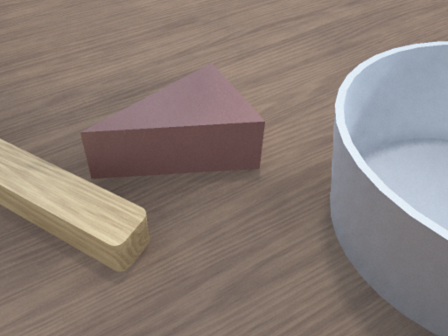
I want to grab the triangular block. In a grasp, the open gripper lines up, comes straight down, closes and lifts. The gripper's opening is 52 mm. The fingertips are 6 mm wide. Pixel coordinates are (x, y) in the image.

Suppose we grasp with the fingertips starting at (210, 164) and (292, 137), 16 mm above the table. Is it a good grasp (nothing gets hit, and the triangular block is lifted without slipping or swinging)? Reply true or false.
false
